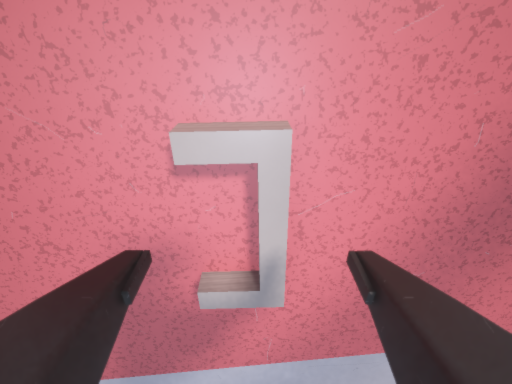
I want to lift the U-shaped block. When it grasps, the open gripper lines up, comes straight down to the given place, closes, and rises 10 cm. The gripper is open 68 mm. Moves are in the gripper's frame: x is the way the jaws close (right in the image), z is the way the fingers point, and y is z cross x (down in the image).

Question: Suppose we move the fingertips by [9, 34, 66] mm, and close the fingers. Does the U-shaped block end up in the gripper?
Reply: Yes.

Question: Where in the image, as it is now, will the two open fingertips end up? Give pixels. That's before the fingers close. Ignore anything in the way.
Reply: [210, 225] and [317, 226]

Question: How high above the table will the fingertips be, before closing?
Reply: 10 mm
